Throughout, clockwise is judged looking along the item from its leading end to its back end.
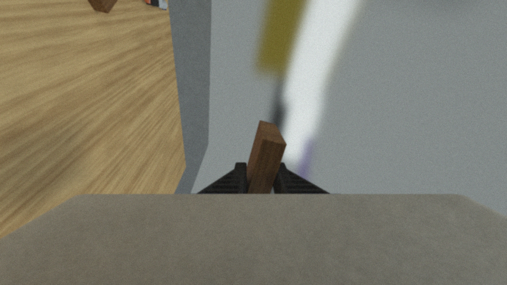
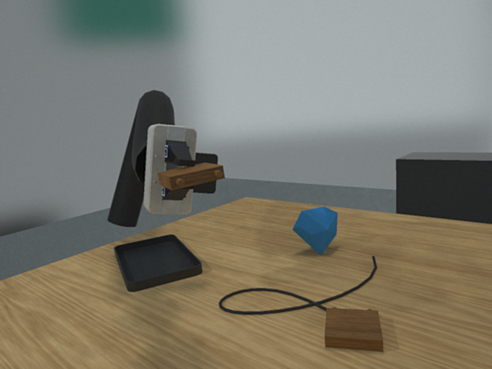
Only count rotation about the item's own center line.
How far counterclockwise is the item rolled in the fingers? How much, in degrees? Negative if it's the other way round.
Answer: 15
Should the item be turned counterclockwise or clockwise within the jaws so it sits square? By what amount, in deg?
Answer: 15° clockwise
